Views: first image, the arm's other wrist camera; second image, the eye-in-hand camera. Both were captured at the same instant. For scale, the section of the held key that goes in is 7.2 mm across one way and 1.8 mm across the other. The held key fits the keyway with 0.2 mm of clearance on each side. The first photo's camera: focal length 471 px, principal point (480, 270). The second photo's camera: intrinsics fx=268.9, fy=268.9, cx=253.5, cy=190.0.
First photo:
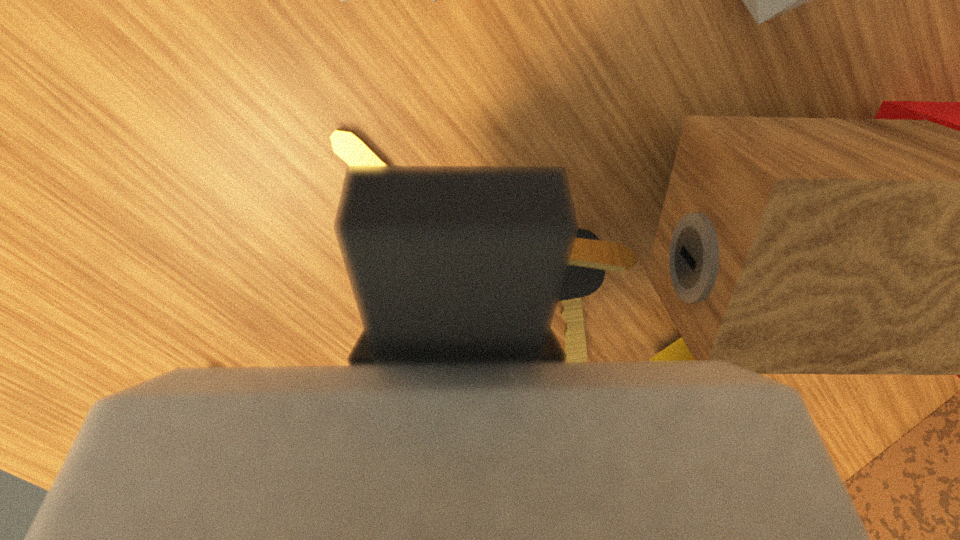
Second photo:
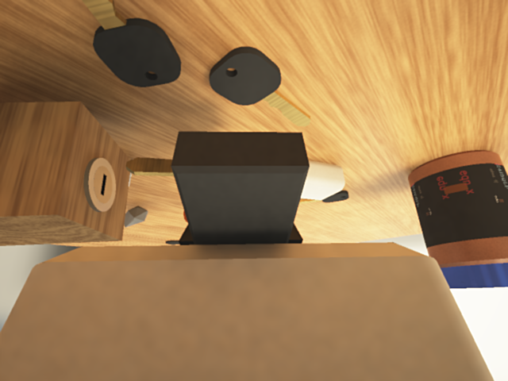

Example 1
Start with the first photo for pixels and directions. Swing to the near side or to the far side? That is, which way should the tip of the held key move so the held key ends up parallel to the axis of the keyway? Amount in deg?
near side, 4°

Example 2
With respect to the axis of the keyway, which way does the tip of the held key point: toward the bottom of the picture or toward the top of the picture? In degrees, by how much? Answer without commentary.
down, 8°

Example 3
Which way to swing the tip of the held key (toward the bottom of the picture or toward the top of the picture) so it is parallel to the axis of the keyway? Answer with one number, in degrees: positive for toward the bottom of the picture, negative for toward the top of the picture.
-8

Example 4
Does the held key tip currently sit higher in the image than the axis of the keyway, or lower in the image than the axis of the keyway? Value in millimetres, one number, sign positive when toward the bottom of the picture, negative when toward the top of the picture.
1

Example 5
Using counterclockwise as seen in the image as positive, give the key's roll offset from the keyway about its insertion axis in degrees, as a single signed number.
-19

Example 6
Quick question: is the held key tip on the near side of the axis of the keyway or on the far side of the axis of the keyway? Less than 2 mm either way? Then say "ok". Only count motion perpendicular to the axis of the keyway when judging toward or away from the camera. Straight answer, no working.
far side

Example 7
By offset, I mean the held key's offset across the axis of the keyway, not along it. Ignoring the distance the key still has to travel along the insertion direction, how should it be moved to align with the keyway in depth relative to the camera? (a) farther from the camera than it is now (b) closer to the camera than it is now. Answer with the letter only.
b
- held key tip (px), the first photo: (635, 259)
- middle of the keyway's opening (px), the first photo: (688, 257)
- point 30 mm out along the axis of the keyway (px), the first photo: (545, 256)
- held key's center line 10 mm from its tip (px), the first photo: (592, 253)
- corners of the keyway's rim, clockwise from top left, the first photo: (682, 244), (696, 262), (693, 272), (680, 253)
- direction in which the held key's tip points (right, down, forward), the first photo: [0.98, 0.14, 0.10]
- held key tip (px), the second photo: (126, 165)
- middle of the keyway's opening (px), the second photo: (103, 184)
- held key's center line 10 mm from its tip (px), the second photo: (157, 166)
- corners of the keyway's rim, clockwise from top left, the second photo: (103, 173), (106, 176), (103, 196), (100, 193)
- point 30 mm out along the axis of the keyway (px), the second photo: (189, 182)
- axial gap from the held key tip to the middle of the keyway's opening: 9 mm
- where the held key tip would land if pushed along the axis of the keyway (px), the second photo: (100, 166)
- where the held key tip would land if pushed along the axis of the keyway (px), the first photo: (674, 260)

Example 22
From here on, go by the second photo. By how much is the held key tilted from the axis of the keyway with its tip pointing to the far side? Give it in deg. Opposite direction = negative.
-8

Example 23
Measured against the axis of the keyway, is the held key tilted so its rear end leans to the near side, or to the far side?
far side
